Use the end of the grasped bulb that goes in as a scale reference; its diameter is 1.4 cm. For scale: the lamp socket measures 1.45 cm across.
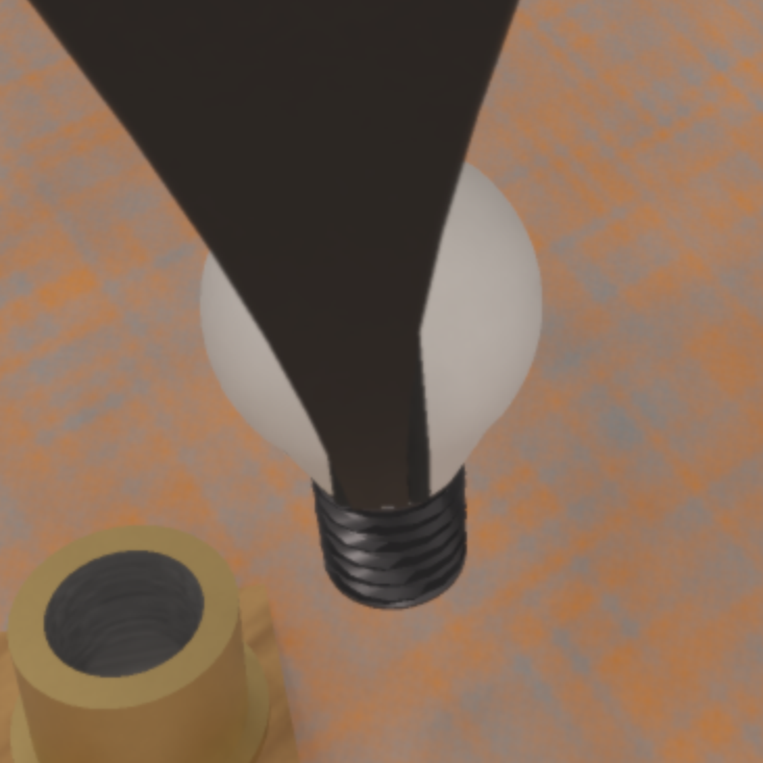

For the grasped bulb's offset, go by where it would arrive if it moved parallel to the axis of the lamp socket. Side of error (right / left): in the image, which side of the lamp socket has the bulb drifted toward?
Right
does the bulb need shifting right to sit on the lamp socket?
no
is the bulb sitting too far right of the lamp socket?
yes
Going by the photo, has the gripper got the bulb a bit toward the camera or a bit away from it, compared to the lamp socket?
A bit away from the camera, 1.3 mm.
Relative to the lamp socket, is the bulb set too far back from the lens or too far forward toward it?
Too far back from the lens, 1.3 mm.
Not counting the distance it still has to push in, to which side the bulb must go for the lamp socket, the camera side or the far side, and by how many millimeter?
To the camera side, 1.3 mm.
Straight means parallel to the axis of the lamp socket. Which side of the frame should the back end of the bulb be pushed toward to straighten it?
Right
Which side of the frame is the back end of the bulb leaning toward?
Left
